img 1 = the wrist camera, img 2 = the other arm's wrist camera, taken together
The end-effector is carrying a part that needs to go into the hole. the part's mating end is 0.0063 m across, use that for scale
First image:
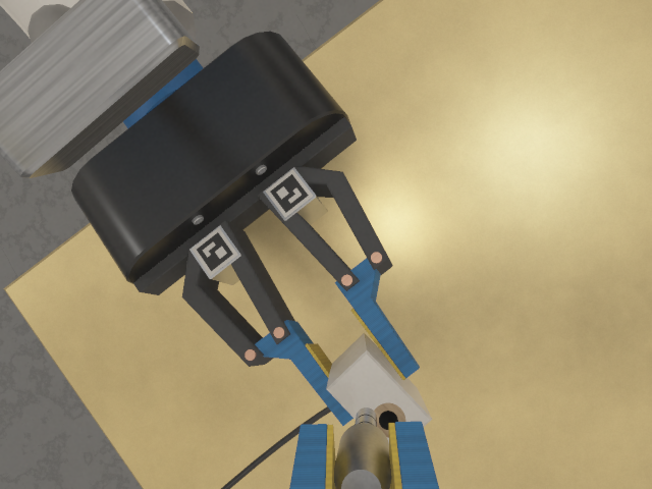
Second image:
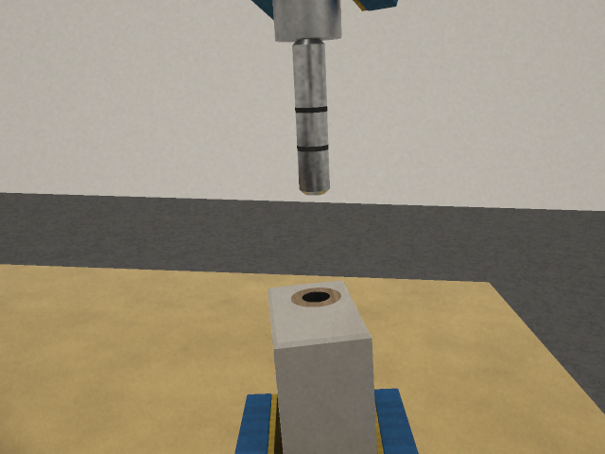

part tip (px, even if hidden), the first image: (366, 417)
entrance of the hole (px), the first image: (388, 420)
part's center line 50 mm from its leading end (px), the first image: (362, 477)
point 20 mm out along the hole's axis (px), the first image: (392, 437)
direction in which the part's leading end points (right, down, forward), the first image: [0.09, 0.03, 1.00]
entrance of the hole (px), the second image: (316, 297)
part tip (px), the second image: (314, 193)
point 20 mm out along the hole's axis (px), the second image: (310, 216)
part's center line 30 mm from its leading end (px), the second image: (308, 39)
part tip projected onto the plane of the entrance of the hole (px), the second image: (323, 316)
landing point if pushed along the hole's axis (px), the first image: (364, 395)
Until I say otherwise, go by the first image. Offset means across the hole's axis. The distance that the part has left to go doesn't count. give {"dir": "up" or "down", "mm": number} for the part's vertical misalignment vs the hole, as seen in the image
{"dir": "up", "mm": 8.4}
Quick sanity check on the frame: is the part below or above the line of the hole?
Above
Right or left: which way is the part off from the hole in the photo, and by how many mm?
Left, 8.3 mm
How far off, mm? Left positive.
8.3 mm
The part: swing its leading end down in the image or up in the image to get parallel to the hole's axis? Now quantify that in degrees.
0°
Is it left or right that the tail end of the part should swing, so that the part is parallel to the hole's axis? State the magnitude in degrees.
right, 2°
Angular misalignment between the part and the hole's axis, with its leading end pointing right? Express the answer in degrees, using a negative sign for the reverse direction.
2
